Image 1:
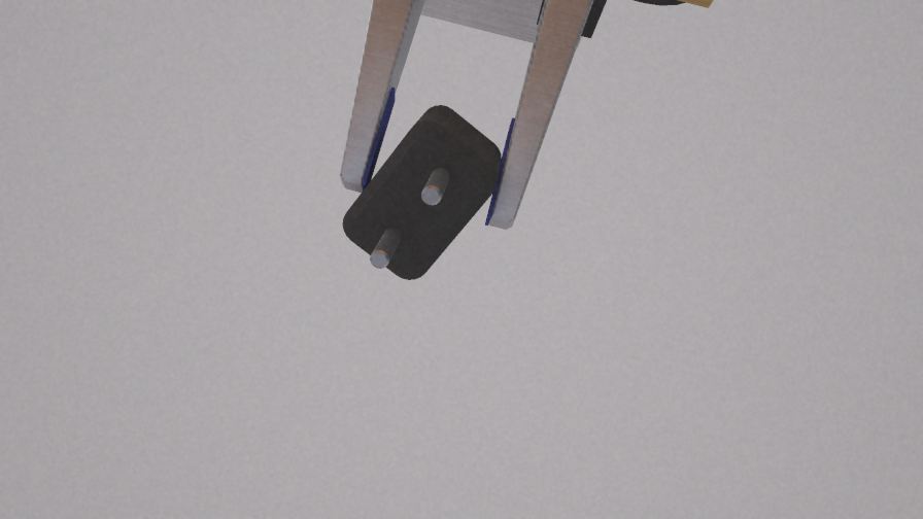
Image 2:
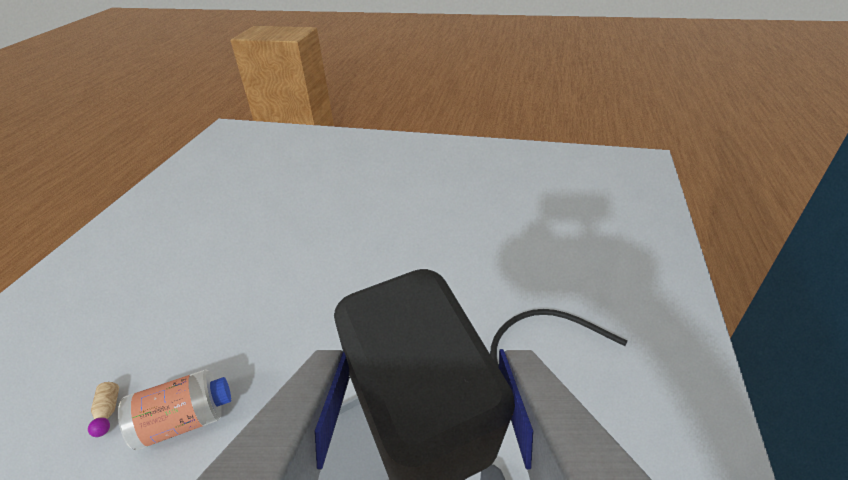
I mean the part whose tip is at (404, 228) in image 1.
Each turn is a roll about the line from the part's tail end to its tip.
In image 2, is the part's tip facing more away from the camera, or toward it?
away
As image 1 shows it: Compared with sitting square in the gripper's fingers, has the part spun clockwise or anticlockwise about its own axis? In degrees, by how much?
25° clockwise
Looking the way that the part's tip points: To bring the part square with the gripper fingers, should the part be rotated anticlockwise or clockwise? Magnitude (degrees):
25° clockwise
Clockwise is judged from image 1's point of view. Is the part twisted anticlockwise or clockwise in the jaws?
clockwise
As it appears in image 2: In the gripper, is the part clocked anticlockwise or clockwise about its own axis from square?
anticlockwise
